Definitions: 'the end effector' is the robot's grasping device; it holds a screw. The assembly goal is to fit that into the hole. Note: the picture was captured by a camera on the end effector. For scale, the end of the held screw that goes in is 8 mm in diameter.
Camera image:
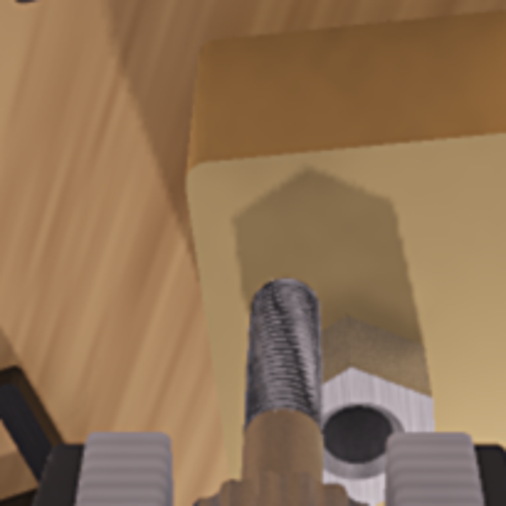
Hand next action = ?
Tilt the screw's back end 3° farther from the camera, pivoting on its leading end. Move the screw 7.8 mm right and 24.2 mm farther from the camera. Then guide it straight in.
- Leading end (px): (284, 307)
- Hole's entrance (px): (358, 441)
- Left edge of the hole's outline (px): (321, 443)
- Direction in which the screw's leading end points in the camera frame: [0.02, -0.54, 0.84]
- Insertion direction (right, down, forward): [0.00, -0.58, 0.81]
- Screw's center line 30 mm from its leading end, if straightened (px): (287, 466)
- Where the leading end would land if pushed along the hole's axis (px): (284, 274)
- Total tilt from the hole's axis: 3°
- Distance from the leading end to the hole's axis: 25.4 mm
